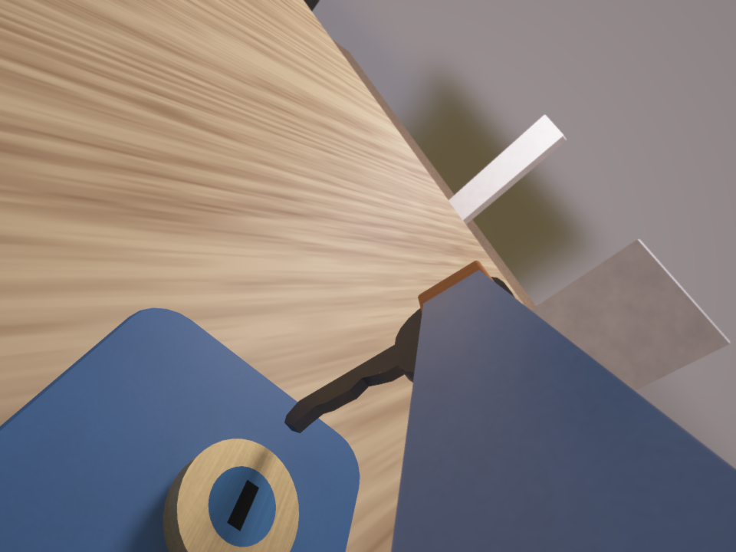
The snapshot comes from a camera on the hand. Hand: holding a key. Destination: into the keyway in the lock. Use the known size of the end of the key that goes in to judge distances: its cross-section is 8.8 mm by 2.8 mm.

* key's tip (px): (289, 422)
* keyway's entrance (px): (243, 504)
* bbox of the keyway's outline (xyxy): [226, 479, 259, 531]
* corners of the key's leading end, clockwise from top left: (286, 415), (293, 423), (291, 430), (284, 422)
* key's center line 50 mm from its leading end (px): (477, 314)
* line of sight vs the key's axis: 60°
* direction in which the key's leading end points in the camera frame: [-0.83, 0.52, 0.20]
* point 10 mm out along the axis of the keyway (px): (272, 485)
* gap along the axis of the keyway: 3.6 mm
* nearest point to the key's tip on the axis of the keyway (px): (253, 498)
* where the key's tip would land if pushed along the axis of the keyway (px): (280, 429)
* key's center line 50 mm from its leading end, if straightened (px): (450, 302)
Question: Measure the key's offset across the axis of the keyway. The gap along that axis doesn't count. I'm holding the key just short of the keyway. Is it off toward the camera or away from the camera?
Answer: It's off away from the camera.
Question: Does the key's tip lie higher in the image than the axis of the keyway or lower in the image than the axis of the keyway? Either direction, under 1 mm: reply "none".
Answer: higher
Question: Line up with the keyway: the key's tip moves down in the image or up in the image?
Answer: down
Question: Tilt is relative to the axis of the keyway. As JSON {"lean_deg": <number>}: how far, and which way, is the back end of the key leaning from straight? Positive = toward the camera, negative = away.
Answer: {"lean_deg": -17}
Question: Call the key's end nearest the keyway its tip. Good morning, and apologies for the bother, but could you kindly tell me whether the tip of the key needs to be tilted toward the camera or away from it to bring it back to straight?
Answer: Away
